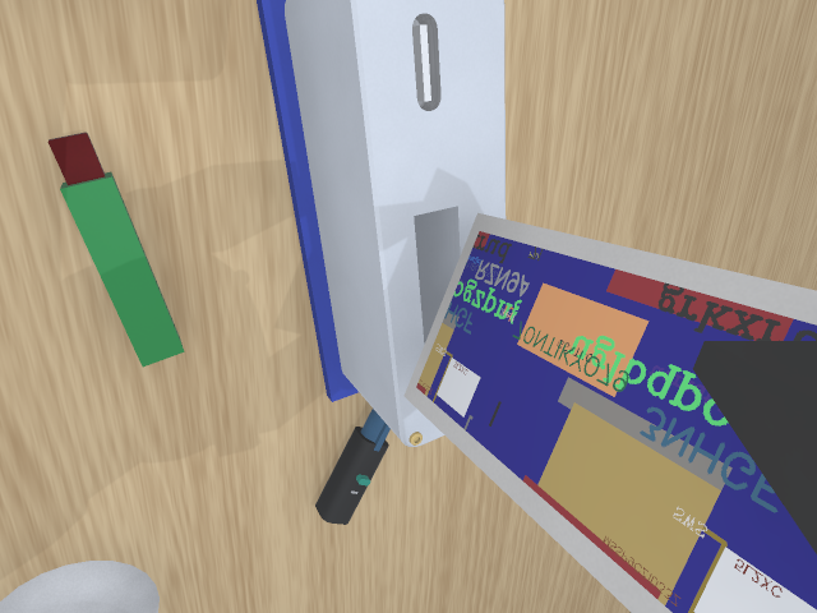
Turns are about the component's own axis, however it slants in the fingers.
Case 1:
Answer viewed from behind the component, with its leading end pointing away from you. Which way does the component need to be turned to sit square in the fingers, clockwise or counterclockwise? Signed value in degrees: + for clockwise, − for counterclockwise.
-32
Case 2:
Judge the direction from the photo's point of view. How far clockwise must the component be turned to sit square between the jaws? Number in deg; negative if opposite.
-32
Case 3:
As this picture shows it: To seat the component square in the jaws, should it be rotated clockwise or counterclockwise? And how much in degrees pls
counterclockwise, 32°
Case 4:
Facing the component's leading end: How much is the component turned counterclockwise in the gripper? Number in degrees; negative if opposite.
32
